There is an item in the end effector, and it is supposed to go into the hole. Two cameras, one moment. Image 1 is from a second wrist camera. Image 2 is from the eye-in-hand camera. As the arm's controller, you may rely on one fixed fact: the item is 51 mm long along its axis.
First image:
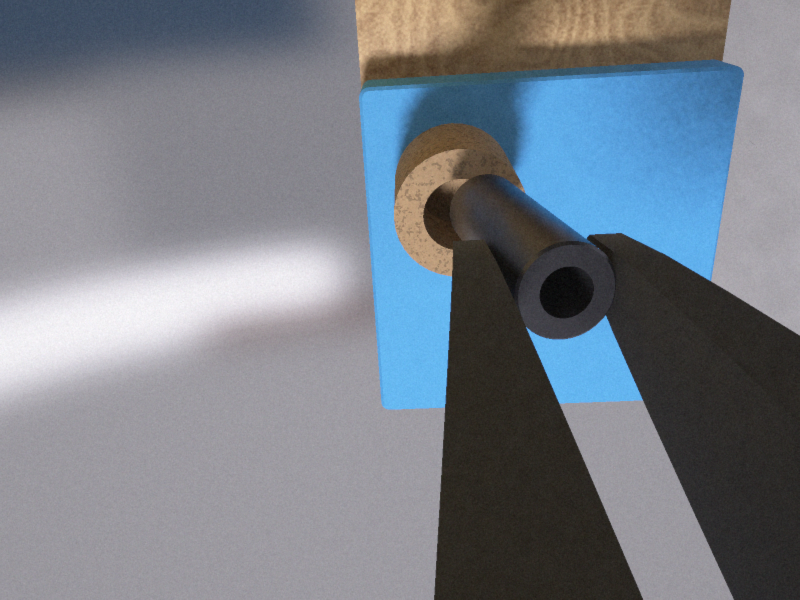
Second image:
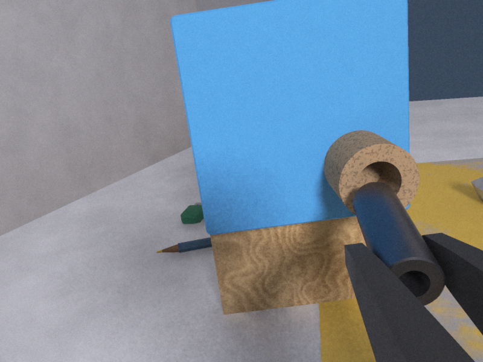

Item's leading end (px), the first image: (485,210)
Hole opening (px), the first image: (460,215)
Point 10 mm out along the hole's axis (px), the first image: (464,230)
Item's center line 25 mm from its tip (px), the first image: (518,243)
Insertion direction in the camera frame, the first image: [0.02, -0.44, 0.90]
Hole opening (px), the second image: (379,183)
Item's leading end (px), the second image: (374,201)
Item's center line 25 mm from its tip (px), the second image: (390,235)
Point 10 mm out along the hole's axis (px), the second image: (388,191)
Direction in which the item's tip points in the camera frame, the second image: [0.12, -0.38, 0.92]
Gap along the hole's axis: 8.7 mm
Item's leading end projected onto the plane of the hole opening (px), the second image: (367,193)
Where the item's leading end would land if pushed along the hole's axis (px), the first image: (481,198)
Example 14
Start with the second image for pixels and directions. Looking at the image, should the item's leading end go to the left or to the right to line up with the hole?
Right
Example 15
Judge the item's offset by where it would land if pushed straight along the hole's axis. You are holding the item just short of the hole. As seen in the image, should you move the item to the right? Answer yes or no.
Yes
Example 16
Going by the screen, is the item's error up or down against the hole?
The error is down on the screen.
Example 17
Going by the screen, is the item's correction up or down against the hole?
The correction is up on the screen.
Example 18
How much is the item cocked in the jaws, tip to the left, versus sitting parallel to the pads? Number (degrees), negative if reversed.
-7
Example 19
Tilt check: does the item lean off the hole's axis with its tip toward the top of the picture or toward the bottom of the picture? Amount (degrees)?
5 deg up
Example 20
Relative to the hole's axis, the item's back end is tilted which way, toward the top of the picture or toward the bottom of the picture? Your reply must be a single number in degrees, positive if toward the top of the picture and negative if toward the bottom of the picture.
-5
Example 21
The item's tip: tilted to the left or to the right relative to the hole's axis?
Right
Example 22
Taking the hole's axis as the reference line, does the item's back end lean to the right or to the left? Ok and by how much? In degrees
7 deg left
